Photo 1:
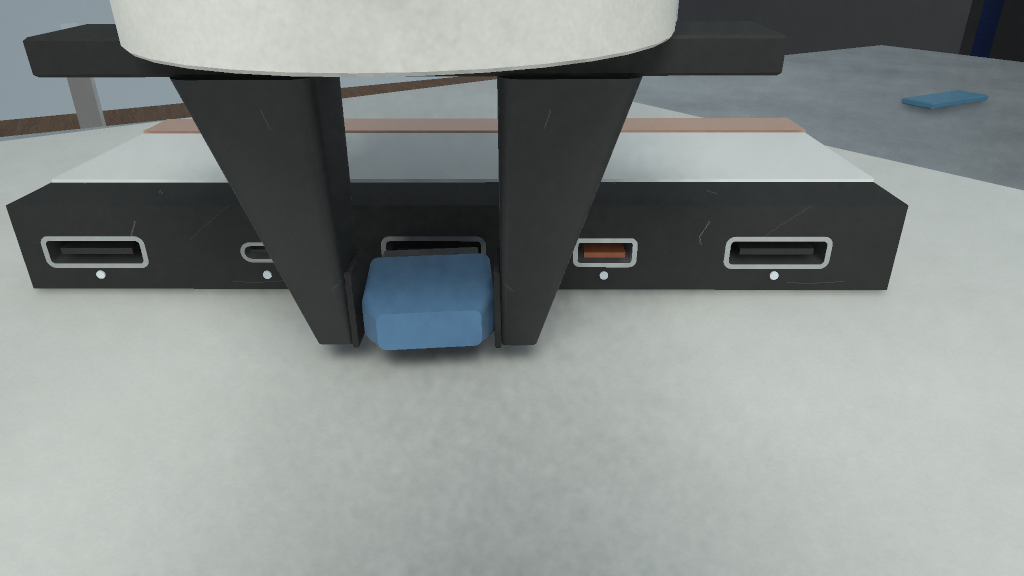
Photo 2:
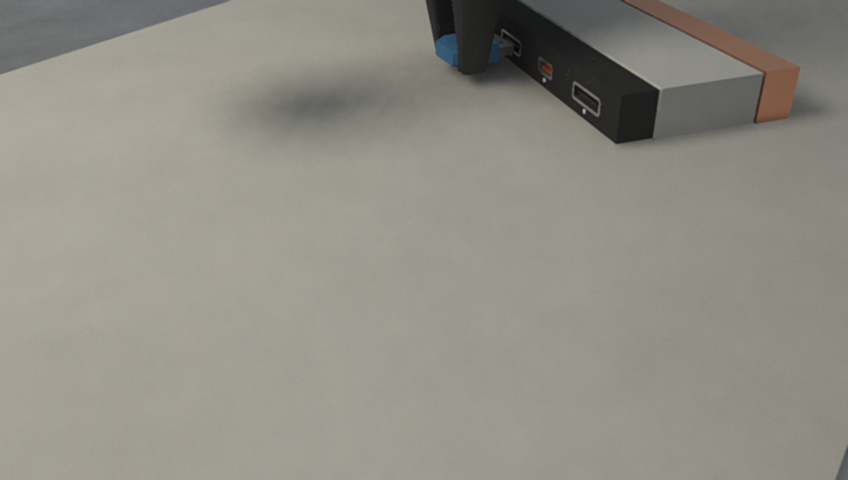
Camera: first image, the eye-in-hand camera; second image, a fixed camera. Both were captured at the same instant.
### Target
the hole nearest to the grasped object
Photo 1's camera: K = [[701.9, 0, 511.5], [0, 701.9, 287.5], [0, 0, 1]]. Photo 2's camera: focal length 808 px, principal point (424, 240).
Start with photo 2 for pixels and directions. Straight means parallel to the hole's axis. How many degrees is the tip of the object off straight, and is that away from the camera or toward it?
6°, away from the camera
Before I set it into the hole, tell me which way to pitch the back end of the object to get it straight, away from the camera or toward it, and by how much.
Away from the camera by 6°
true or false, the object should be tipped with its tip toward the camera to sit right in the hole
true
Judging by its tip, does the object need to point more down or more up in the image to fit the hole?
down
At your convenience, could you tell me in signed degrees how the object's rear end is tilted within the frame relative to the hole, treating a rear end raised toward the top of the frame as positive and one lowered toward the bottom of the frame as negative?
-2°
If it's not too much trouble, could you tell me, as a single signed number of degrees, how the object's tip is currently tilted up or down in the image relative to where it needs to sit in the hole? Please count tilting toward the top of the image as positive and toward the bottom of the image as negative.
+2°
